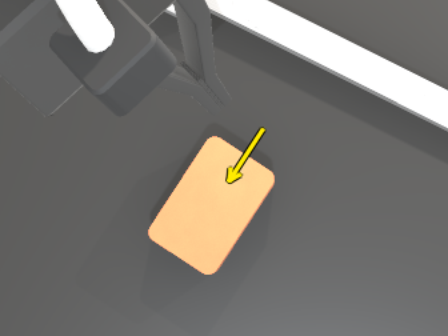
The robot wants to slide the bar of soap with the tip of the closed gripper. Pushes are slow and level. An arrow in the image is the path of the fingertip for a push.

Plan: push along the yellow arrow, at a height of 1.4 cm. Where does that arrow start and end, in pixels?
From [262, 129] to [229, 180]

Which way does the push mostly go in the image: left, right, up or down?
down

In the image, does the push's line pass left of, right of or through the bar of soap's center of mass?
Through it

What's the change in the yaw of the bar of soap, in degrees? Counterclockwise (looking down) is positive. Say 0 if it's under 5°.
0
